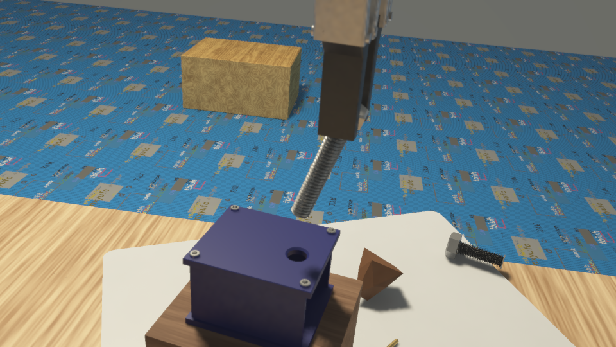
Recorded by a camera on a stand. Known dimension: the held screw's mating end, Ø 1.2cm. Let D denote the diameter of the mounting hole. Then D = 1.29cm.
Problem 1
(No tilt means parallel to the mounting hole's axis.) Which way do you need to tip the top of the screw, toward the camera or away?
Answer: away

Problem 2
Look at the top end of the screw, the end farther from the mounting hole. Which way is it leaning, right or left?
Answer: Right

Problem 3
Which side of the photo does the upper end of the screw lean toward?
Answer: The right.

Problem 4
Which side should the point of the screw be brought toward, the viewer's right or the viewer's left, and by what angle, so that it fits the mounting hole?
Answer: The viewer's right, 17°
